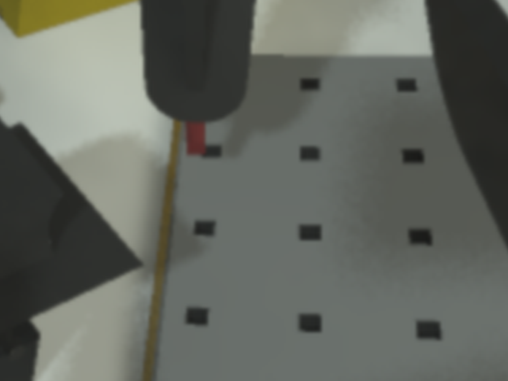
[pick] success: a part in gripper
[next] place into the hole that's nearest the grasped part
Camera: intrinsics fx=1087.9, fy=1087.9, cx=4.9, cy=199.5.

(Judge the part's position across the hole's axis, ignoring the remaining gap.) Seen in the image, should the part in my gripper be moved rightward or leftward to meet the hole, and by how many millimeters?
Rightward, 1 mm
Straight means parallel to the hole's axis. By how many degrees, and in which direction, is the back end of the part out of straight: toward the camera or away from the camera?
11°, toward the camera
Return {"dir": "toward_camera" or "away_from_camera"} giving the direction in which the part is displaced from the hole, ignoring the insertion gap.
{"dir": "toward_camera"}
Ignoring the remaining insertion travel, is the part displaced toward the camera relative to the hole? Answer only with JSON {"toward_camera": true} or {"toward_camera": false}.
{"toward_camera": true}
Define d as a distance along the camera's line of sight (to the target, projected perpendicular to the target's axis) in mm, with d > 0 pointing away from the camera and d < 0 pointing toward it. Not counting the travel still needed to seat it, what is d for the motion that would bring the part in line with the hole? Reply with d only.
2
